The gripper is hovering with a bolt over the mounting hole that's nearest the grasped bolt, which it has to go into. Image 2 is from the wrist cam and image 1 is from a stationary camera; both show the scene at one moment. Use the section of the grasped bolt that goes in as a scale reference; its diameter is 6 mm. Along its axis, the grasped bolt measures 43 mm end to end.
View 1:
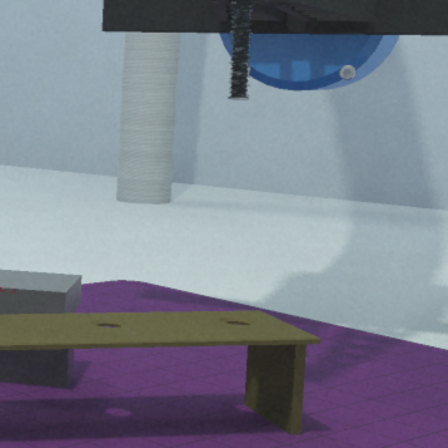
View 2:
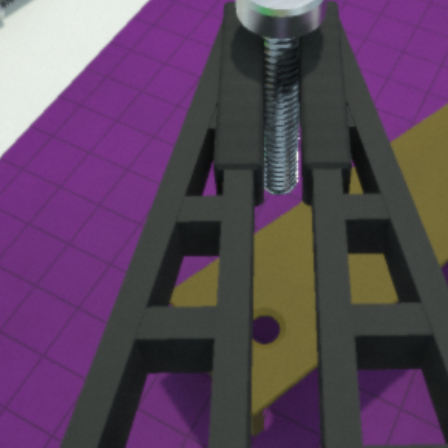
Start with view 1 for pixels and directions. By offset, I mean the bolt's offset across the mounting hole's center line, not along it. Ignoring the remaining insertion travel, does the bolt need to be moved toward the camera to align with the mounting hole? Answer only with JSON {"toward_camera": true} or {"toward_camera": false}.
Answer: {"toward_camera": true}
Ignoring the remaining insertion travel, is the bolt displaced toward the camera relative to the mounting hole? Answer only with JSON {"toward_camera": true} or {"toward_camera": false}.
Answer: {"toward_camera": false}
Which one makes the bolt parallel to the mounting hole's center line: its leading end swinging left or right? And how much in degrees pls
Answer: 1° left
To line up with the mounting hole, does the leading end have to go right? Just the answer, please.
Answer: yes
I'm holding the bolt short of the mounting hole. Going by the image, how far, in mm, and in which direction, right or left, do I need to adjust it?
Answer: 2.9 mm, right
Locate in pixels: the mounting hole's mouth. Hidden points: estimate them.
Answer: [237, 321]
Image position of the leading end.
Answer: [238, 99]
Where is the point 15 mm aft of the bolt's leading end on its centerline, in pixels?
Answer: [240, 43]
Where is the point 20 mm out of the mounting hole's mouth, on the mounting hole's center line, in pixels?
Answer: [241, 249]
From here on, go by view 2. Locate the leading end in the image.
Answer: [278, 181]
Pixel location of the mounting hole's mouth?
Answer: [264, 327]
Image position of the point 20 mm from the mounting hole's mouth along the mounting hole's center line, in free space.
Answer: [263, 285]
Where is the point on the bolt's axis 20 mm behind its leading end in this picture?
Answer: [280, 101]
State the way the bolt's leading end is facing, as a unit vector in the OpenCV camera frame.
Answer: [-0.02, 0.68, 0.74]
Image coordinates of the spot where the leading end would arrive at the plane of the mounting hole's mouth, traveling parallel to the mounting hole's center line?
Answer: [279, 336]
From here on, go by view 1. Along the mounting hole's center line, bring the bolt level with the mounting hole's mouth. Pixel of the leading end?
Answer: [226, 318]
